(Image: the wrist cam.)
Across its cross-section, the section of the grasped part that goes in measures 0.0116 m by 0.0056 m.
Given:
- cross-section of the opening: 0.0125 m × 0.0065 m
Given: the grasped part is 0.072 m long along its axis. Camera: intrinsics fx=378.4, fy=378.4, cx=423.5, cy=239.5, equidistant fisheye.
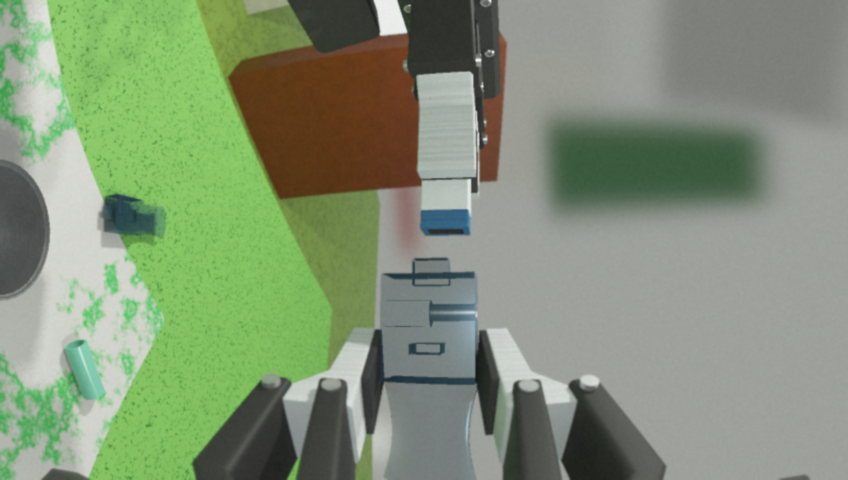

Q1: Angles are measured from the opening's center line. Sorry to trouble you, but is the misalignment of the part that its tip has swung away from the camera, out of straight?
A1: No
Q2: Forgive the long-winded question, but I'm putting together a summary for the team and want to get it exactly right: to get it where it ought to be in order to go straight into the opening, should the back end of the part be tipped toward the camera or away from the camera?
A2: Toward
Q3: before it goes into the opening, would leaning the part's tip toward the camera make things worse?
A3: yes
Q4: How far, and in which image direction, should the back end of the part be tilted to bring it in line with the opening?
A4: 2° to the left
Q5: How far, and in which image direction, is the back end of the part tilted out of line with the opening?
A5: 2° to the right
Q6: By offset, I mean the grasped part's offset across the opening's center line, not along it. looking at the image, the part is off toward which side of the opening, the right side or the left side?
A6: the left side
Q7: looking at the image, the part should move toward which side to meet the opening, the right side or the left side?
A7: the right side
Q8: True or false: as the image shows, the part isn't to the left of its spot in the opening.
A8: False
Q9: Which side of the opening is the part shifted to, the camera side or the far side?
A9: The camera side, 10.1 mm.
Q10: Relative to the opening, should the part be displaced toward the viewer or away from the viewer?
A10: Away from the viewer
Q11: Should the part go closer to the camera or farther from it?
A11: Farther
